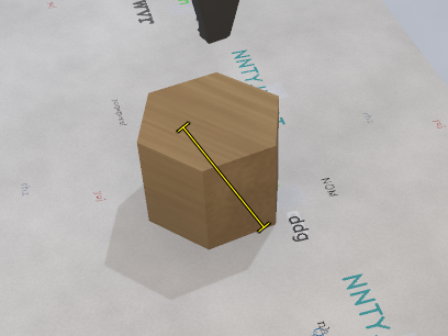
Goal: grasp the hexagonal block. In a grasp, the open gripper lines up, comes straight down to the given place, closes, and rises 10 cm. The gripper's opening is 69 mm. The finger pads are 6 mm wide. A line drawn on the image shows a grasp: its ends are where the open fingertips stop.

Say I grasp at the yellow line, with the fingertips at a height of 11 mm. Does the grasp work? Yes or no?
Yes
